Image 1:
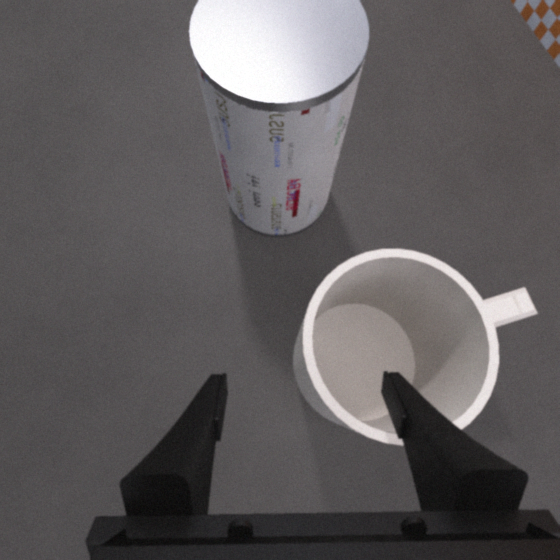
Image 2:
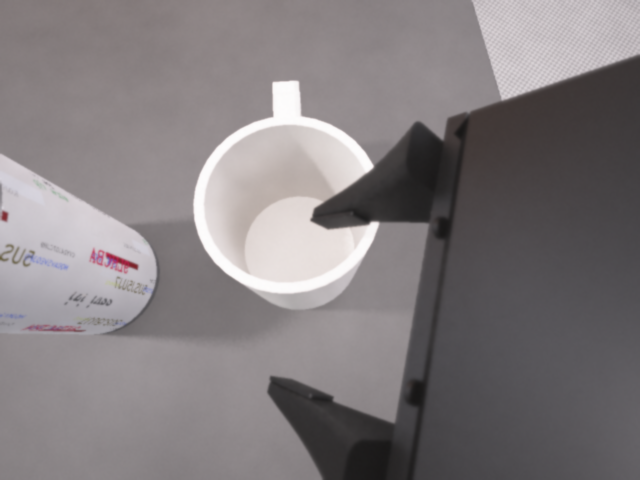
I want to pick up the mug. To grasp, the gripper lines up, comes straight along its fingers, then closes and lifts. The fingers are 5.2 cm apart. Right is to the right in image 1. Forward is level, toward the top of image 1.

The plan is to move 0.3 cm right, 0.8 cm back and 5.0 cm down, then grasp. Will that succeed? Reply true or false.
false

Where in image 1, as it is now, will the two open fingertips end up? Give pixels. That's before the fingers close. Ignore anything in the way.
(246, 404) and (362, 402)
